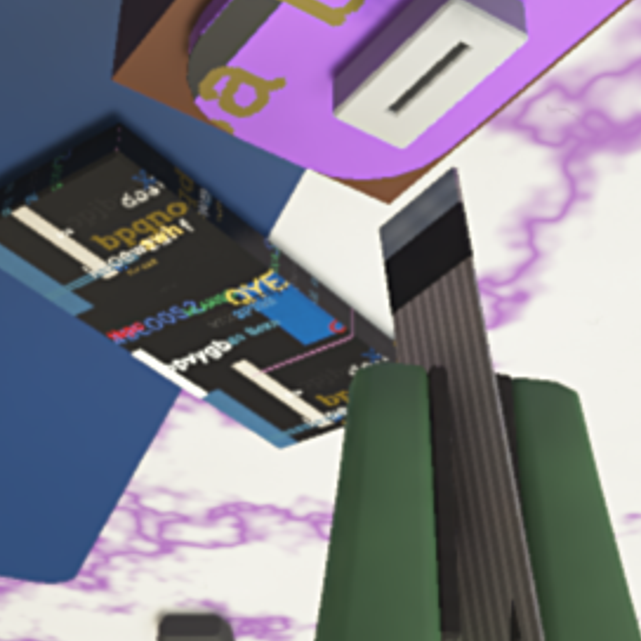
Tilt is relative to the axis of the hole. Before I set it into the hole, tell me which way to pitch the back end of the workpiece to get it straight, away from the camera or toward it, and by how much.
Toward the camera by 4°
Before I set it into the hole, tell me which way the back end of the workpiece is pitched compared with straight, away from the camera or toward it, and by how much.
Away from the camera by 4°
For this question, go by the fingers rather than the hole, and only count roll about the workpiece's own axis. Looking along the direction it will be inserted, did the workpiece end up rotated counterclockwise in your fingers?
No
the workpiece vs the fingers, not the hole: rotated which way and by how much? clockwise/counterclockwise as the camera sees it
clockwise, 24°
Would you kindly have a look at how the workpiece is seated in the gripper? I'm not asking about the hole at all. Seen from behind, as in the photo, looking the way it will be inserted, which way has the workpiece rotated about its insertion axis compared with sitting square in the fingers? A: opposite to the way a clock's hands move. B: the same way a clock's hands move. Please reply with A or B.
B
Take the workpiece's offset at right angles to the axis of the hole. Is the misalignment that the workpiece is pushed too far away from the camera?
No
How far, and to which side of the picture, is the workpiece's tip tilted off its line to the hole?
6° to the left
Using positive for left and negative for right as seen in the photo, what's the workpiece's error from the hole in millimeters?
+1.5 mm
